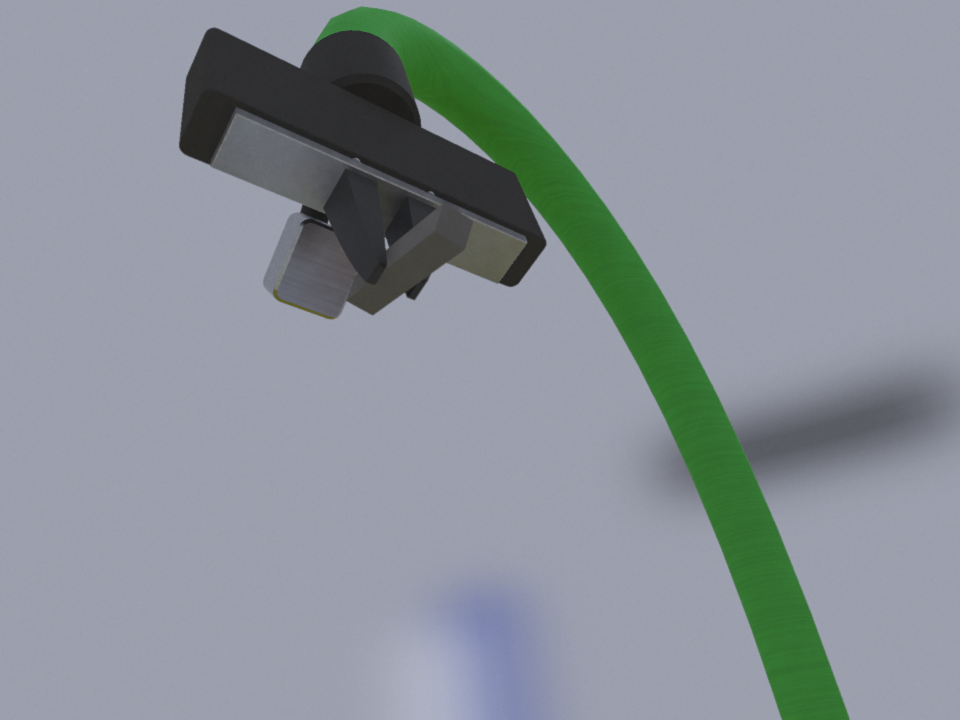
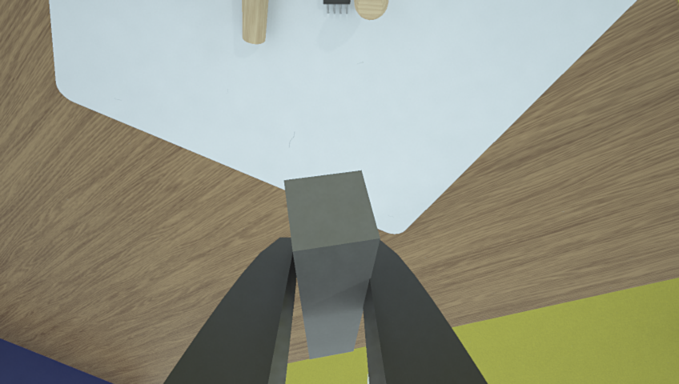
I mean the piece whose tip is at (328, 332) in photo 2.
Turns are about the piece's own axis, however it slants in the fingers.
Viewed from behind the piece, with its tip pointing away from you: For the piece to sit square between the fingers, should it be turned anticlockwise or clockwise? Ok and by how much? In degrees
10° clockwise

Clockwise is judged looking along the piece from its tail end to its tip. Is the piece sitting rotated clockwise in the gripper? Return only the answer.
no

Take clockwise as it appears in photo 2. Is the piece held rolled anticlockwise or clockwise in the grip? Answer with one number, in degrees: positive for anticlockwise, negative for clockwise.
10

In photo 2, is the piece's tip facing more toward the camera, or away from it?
away

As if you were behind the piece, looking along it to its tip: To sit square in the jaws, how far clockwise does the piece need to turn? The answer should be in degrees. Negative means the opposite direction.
10
